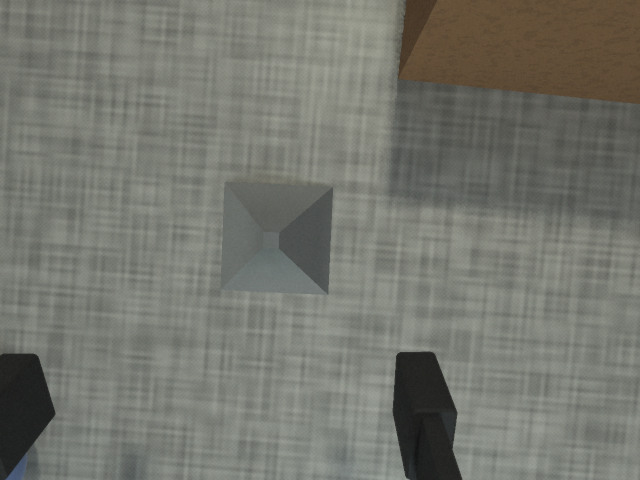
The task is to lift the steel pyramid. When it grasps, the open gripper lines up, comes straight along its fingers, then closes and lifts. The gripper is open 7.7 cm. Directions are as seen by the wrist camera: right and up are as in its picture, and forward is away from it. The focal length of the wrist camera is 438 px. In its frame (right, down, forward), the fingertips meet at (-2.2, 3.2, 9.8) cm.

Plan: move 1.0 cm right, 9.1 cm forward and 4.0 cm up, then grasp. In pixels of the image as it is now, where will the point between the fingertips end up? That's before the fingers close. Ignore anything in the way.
(292, 220)

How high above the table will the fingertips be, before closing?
1.4 cm

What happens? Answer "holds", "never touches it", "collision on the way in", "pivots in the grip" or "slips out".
slips out
